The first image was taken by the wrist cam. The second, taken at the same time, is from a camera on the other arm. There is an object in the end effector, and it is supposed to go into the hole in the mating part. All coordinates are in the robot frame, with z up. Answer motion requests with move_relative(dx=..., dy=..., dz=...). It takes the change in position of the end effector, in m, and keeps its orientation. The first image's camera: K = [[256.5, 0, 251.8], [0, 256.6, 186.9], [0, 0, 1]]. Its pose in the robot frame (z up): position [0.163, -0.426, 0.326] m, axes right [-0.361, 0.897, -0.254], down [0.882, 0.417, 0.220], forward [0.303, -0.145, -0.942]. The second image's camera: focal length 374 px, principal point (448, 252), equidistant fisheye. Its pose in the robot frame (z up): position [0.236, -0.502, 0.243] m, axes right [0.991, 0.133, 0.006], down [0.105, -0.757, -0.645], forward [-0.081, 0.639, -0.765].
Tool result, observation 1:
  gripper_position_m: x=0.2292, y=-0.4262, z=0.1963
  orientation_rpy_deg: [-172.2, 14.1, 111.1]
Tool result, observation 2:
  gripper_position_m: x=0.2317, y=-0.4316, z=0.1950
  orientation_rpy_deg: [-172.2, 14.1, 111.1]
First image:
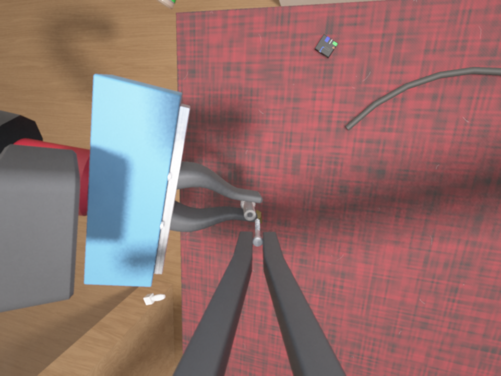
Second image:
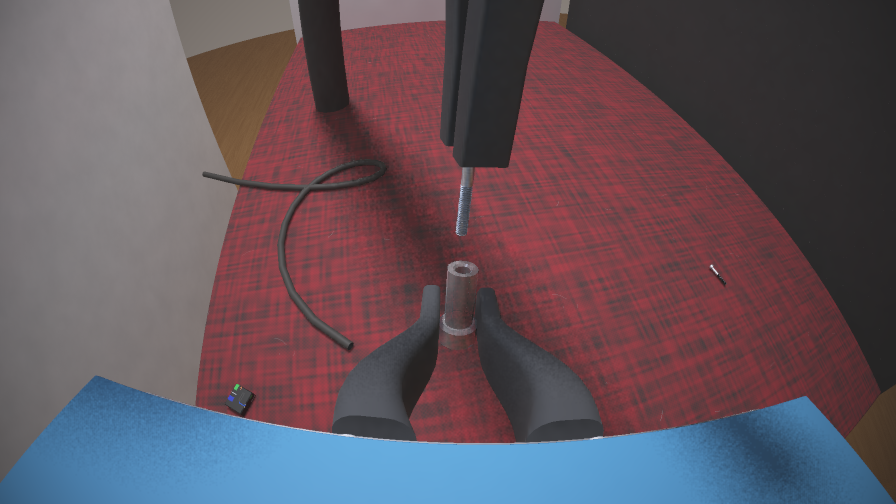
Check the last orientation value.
[-172.2, 14.1, 111.1]
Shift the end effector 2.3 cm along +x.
move_relative(dx=0.0230, dy=0.0000, dz=0.0000)
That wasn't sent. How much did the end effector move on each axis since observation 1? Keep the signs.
x=0.0025, y=-0.0054, z=-0.0013
